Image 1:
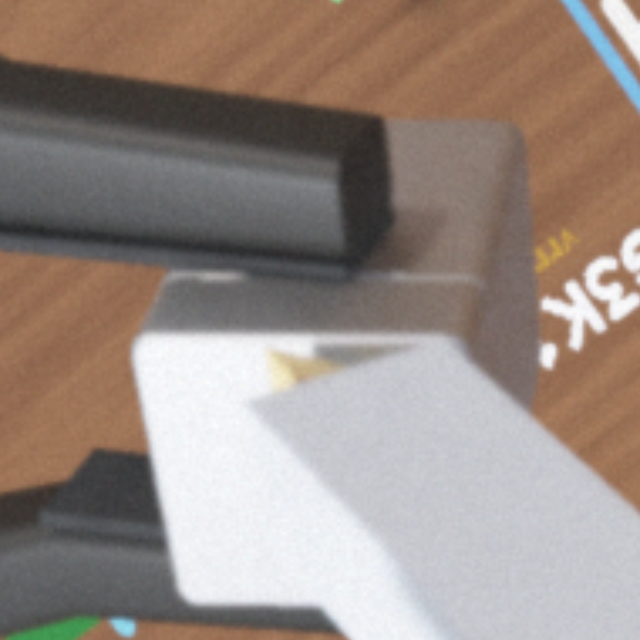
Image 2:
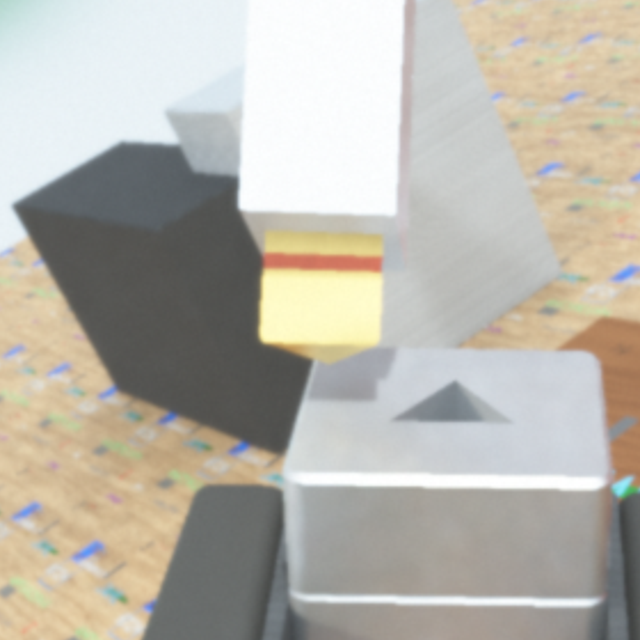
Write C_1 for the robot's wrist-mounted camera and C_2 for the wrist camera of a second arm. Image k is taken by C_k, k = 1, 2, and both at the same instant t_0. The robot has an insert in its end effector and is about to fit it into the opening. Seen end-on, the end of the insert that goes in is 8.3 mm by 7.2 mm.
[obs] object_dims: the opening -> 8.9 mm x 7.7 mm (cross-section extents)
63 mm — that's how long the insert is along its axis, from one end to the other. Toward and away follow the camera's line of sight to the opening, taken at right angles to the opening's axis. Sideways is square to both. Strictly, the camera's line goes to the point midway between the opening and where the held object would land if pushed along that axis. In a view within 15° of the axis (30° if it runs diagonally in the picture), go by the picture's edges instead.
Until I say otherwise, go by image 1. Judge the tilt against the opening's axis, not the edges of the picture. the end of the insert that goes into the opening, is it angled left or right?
left

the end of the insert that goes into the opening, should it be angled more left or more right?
right

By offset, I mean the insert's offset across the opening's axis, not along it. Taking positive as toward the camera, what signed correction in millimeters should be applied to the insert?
-8.9 mm

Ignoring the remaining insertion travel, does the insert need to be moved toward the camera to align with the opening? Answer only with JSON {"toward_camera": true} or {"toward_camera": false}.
{"toward_camera": false}

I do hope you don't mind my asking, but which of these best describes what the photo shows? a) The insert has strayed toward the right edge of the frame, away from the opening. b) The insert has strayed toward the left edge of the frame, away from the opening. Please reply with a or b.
b

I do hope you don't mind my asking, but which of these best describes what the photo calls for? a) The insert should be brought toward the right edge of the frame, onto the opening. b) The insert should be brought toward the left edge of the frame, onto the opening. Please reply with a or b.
a
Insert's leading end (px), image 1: (302, 389)
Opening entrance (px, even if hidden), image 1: (318, 479)
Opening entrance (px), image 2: (453, 407)
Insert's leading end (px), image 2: (323, 350)
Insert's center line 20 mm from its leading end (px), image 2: (334, 80)
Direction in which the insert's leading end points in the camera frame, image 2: [-0.03, 0.99, -0.10]
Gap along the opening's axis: 0.39 cm
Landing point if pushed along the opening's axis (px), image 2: (325, 400)
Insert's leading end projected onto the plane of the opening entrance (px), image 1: (312, 361)

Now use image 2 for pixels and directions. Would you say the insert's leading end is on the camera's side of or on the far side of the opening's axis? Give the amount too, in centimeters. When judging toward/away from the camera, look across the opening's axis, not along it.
Far side, 0.15 cm

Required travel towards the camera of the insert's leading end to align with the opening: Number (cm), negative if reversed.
+0.15

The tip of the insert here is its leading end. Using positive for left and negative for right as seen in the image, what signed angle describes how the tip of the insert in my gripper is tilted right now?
3°
